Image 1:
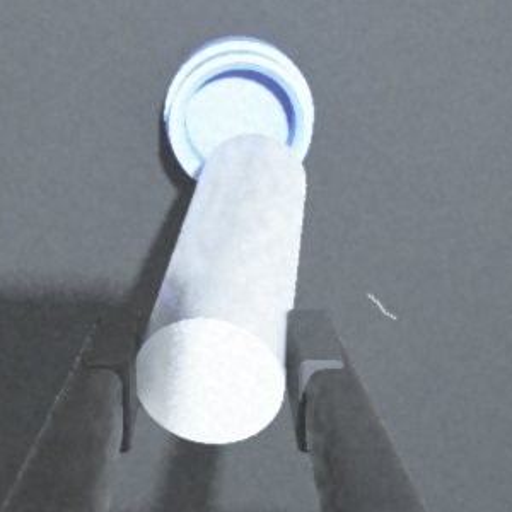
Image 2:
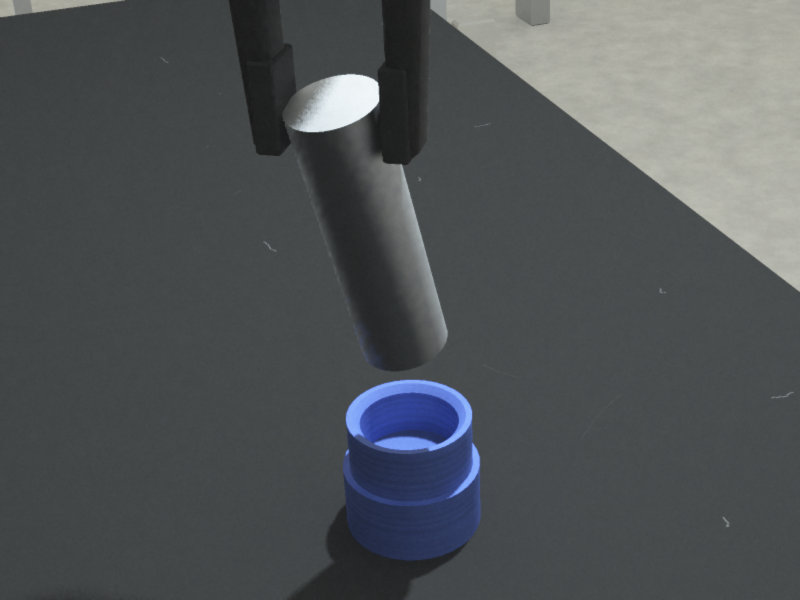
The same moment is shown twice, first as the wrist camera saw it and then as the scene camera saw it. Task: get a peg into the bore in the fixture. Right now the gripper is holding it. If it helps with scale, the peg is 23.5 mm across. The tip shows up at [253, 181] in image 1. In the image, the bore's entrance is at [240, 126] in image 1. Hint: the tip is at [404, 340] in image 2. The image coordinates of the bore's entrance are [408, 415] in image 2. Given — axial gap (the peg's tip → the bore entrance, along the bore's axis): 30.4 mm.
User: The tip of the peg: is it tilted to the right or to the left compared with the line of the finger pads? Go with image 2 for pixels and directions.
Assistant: Right
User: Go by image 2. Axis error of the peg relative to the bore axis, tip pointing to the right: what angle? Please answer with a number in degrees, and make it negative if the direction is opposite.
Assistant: 11
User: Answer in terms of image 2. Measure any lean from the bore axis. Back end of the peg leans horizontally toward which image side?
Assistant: Left
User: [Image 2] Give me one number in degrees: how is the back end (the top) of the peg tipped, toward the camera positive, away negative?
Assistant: +10°
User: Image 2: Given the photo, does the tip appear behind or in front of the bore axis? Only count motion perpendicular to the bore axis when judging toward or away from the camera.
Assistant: In front
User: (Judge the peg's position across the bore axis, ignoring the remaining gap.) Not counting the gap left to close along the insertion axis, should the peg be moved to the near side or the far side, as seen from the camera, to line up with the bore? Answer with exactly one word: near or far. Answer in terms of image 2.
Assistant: far
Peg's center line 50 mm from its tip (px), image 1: [227, 297]
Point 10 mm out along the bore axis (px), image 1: [241, 132]
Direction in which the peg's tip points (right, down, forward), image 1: [0.14, -0.43, 0.89]
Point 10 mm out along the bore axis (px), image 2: [407, 386]
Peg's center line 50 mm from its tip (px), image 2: [358, 191]
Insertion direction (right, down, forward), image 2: [0.04, 0.86, 0.50]
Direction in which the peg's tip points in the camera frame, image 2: [0.22, 0.74, 0.63]
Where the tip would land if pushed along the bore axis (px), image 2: [408, 432]
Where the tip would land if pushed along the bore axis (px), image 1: [248, 156]
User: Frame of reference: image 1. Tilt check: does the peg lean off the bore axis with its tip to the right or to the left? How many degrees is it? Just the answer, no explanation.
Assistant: Right, 7°
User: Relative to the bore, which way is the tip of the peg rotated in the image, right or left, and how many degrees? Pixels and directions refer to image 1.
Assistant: Right, 7 degrees
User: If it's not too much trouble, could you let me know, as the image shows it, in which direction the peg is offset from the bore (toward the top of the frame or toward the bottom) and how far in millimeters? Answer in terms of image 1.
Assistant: Toward the bottom of the frame, 7.8 mm
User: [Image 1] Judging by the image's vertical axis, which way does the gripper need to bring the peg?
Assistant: Up
